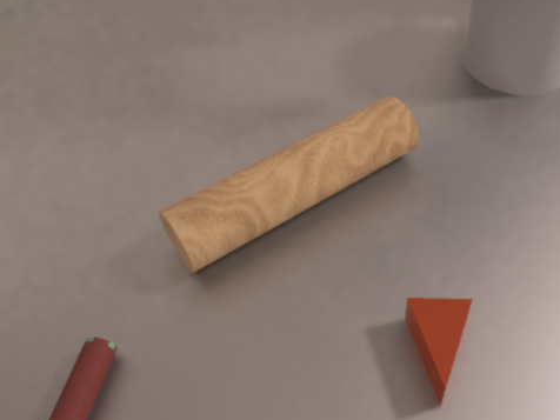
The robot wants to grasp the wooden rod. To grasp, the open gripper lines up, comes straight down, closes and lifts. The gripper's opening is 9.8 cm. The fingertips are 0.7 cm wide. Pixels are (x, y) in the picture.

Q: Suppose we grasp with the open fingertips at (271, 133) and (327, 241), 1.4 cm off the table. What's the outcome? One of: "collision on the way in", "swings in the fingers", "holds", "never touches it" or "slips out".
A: holds
